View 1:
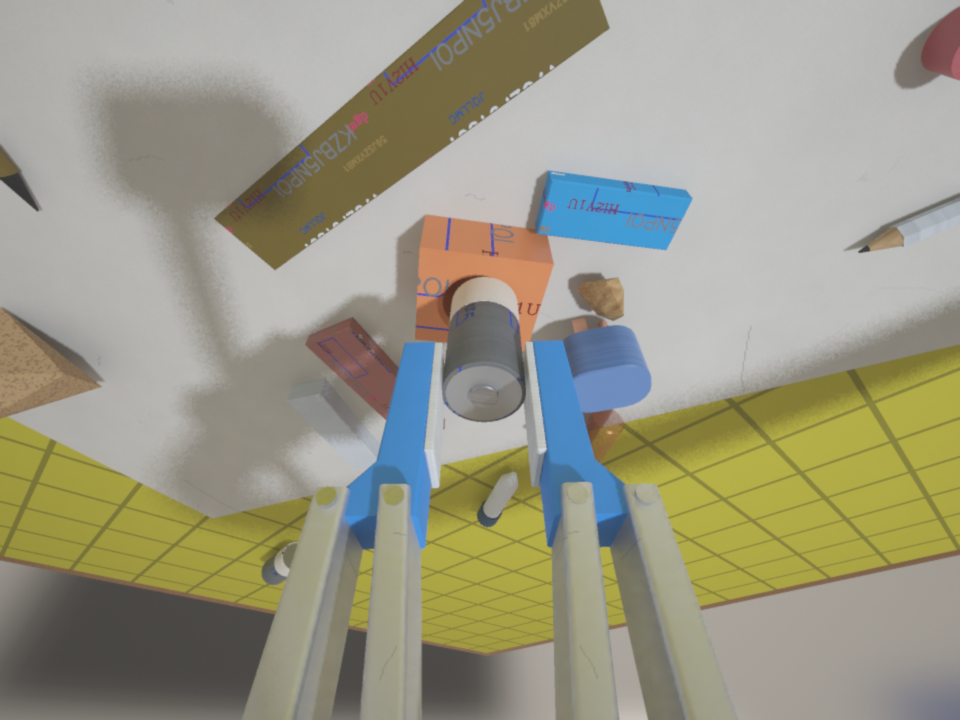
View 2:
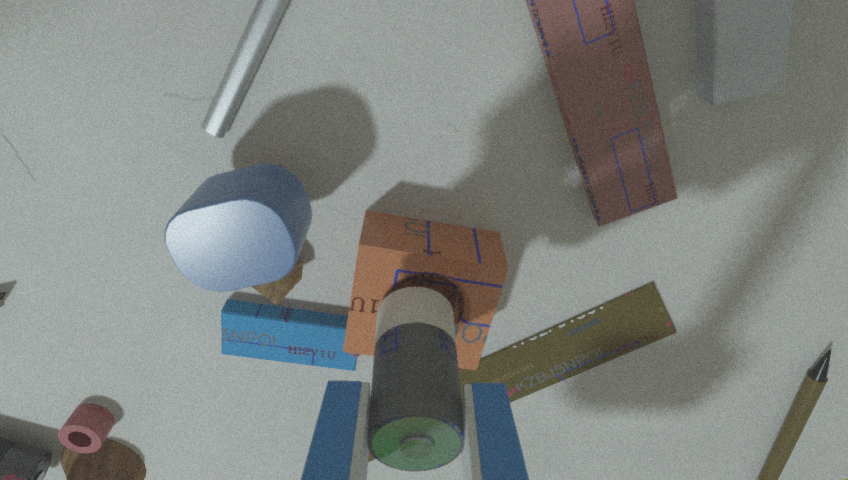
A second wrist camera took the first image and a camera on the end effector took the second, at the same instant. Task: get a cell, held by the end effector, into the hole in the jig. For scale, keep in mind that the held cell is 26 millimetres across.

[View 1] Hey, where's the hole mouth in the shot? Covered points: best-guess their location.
(475, 306)
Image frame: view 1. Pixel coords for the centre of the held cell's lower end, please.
(484, 305)
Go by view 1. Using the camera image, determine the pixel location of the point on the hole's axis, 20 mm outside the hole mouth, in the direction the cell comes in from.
(475, 341)
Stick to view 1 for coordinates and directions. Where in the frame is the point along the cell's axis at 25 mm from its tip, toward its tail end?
(484, 344)
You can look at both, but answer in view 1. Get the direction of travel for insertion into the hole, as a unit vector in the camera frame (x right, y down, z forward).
[0.00, -0.71, 0.70]
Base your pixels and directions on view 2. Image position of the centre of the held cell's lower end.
(415, 315)
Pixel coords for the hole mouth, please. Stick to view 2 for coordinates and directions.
(426, 309)
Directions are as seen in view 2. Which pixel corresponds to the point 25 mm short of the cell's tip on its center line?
(415, 372)
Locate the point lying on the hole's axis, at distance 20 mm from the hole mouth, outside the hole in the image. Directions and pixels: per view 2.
(426, 348)
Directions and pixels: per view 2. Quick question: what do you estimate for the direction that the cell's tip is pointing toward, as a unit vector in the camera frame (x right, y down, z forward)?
[-0.02, -0.58, 0.81]
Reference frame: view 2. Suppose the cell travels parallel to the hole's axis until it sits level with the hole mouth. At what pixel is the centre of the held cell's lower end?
(415, 313)
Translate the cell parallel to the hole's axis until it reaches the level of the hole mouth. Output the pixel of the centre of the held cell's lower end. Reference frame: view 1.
(484, 303)
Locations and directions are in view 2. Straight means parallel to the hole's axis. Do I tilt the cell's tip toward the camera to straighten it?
No.
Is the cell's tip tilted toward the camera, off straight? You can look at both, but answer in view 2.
Yes.
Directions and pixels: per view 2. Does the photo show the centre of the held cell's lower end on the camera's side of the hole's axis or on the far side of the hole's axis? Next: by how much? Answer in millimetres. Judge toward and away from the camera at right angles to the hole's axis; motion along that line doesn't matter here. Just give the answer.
1.5 mm to the far side
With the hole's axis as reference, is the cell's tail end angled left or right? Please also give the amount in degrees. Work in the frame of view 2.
1 degree right
